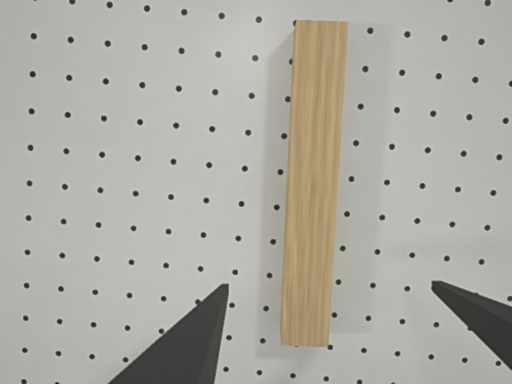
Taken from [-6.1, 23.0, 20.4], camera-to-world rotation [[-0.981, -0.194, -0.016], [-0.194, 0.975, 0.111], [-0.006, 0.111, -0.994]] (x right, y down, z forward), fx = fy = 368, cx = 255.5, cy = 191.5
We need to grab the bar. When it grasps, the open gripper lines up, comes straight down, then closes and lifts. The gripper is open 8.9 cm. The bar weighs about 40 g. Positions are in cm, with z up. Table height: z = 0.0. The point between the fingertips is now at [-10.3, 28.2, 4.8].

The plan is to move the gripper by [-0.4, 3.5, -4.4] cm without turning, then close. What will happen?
It's held firmly, and lifts cleanly.

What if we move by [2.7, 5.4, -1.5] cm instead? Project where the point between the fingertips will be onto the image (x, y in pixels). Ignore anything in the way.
[248, 368]
